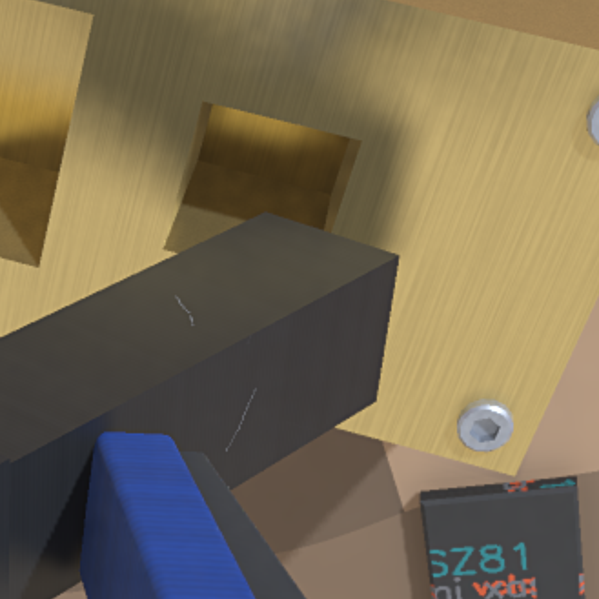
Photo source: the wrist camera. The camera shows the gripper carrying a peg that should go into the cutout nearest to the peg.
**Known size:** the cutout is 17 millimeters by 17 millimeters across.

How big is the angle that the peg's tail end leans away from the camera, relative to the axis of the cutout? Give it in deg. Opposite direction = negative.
4
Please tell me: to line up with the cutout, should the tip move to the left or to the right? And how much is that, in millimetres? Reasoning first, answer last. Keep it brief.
Tip at (324, 305), cutout at (258, 197)
Gap along the axis ≈ 13.6 mm
Pushed straight in, it lands at (334, 252)
Its miss has a component of 86.0 px to the right
Scale that way ≈ 9.4 px/mm
Offset = 86.0 / 9.4 = 9.1 mm
So: Left, 9.1 mm
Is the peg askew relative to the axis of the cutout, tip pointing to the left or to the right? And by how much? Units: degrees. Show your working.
Tip at (324, 305)
30 mm back along its center line: (131, 409)
If it were straight, that would be at (297, 449)
The difference has a component of 172.1 px to the left
At about 11.23 px/mm, that's 172.1 / 11.23 = 15.3 mm
Its tail end leans asin(15.3 / 30) = 31° that way, so its tip points to the right
So: Right, 31°
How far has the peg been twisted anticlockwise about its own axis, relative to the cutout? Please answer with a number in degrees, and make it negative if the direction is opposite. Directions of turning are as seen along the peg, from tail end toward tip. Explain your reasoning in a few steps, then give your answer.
Across its tip, its midline runs from (315, 369) to (333, 236)
Matched to the cutout, that would run from (305, 364) to (344, 241)
So it's rolled about 10° anticlockwise
So: 10
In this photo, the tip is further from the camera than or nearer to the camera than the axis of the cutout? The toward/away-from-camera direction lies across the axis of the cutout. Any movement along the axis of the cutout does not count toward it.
Further
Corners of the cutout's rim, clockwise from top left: (202, 101), (362, 140), (312, 288), (162, 249)
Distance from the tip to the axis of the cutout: 10.2 mm
